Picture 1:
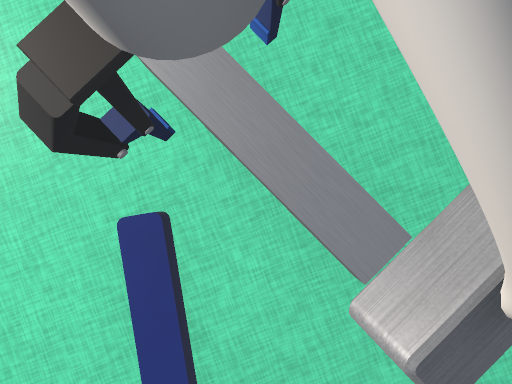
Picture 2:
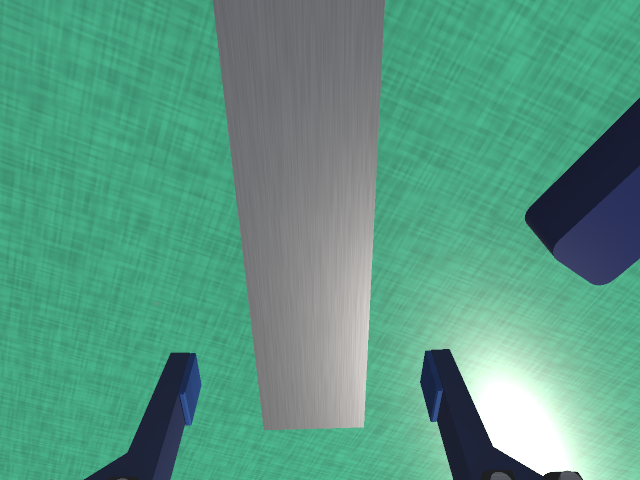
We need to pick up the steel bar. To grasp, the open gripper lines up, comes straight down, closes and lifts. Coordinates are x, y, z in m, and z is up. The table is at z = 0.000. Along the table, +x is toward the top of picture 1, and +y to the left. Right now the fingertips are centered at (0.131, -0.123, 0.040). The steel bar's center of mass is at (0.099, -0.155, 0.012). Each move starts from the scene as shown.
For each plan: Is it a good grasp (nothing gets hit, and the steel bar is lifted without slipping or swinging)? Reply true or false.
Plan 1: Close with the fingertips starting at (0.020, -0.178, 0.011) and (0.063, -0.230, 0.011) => false
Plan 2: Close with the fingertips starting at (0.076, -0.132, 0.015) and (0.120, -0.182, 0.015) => true
